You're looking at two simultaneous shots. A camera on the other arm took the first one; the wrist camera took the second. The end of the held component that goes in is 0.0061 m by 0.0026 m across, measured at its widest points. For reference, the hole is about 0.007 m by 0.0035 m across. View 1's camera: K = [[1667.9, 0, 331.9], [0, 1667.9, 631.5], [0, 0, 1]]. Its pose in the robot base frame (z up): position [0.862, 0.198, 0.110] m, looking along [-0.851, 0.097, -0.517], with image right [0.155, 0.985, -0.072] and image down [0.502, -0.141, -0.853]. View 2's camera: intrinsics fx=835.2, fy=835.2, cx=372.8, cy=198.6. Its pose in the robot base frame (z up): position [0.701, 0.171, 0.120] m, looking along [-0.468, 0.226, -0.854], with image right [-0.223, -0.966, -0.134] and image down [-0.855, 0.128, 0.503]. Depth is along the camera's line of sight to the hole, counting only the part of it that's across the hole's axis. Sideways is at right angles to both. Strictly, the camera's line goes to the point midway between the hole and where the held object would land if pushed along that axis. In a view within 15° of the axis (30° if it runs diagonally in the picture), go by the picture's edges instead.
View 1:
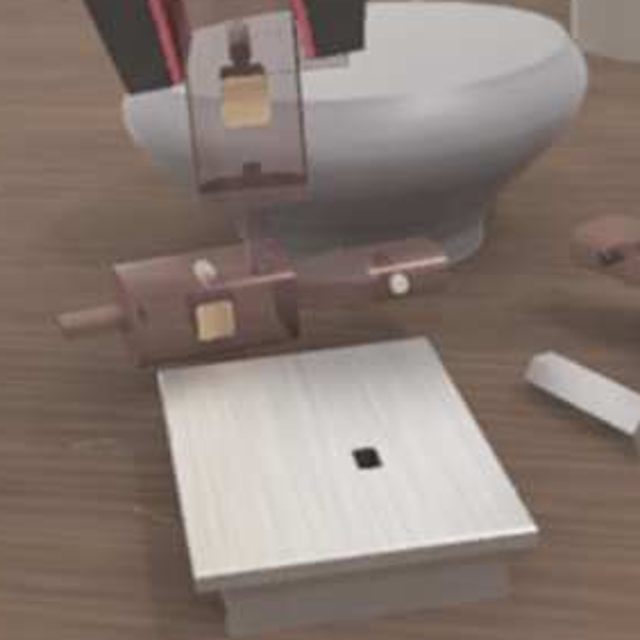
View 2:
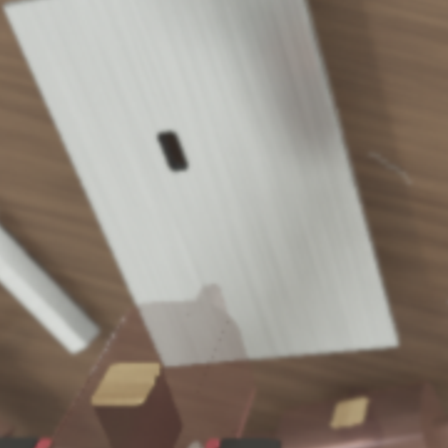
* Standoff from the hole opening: 0.0247 m
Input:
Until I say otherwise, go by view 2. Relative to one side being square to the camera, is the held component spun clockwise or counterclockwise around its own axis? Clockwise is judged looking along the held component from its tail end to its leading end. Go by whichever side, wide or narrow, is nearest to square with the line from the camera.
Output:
Counterclockwise
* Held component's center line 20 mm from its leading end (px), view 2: x=164, y=415
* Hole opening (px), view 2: x=172, y=151
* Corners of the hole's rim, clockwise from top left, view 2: x=154, y=132, x=175, y=129, x=190, y=169, x=170, y=172
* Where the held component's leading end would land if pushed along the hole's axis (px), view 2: x=262, y=206
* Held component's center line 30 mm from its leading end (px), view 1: x=238, y=39
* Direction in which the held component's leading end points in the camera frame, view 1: [0.07, 0.87, 0.49]
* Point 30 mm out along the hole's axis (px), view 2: x=90, y=262
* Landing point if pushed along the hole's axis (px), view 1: x=277, y=435
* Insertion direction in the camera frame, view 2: [0.13, -0.50, 0.85]
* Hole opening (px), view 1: x=367, y=458
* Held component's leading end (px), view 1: x=261, y=269
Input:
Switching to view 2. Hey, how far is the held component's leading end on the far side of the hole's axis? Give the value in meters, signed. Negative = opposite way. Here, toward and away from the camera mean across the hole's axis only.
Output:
0.0004
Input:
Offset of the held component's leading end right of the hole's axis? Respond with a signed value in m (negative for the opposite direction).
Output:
0.0160
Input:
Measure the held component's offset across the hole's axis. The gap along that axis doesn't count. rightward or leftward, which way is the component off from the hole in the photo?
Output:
rightward
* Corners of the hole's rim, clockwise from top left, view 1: x=350, y=449, x=374, y=446, x=383, y=467, x=359, y=470
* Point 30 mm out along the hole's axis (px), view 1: x=352, y=247
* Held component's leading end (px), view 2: x=215, y=302
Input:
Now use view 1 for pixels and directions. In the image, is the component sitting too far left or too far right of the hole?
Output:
Left
